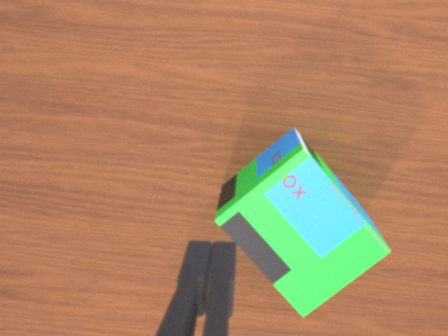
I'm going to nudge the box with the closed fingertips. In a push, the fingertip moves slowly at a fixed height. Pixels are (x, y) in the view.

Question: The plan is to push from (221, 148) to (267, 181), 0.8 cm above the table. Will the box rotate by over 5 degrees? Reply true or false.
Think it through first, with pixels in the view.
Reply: In the view, it goes mostly right.
The center of mass is at (298, 215). Projected to the push's height, it's at (295, 203).
The push's line passes through the center of mass.
Pushing right, through the center of mass, slides it with almost no turn.
Answer: false
